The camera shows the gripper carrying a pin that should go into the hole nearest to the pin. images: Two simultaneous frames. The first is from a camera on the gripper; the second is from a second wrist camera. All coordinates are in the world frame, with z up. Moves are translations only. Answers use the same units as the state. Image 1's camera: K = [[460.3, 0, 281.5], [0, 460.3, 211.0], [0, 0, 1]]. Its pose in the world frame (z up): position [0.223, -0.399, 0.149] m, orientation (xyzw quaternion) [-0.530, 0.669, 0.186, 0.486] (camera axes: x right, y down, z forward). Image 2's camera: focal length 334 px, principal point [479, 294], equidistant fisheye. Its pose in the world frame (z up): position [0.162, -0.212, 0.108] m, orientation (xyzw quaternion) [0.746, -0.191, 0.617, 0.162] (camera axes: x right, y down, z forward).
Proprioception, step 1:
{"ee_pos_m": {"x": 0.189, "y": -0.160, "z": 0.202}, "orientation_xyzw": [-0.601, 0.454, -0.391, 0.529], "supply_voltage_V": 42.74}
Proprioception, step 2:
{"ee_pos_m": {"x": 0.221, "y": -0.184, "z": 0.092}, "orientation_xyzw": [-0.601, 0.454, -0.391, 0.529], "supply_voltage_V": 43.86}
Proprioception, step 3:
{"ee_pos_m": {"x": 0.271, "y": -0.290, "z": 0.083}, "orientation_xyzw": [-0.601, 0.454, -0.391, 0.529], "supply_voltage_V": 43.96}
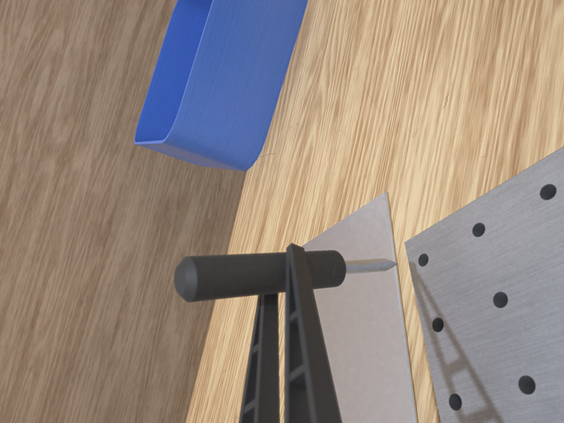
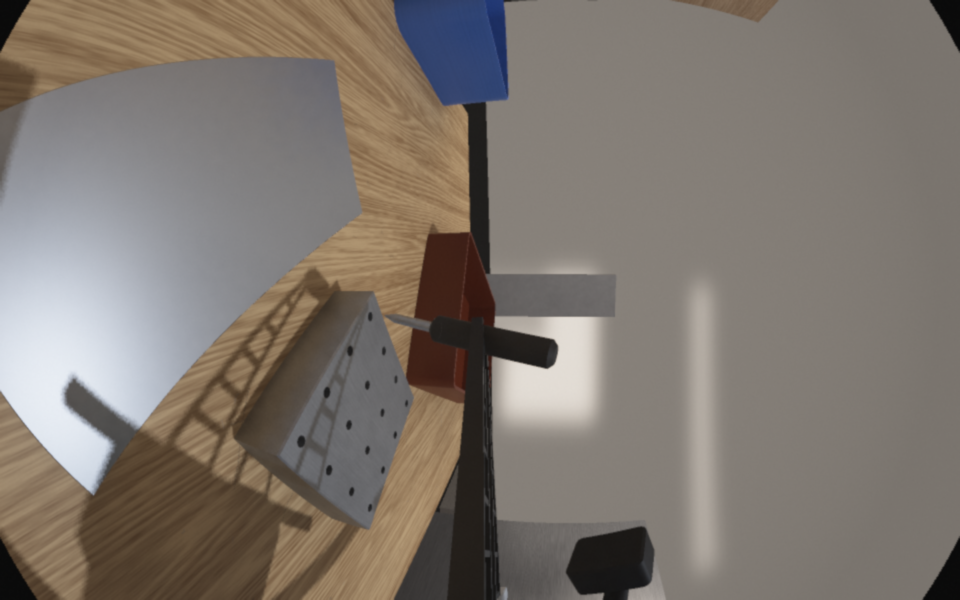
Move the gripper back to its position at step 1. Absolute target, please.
{"x": 0.189, "y": -0.160, "z": 0.202}
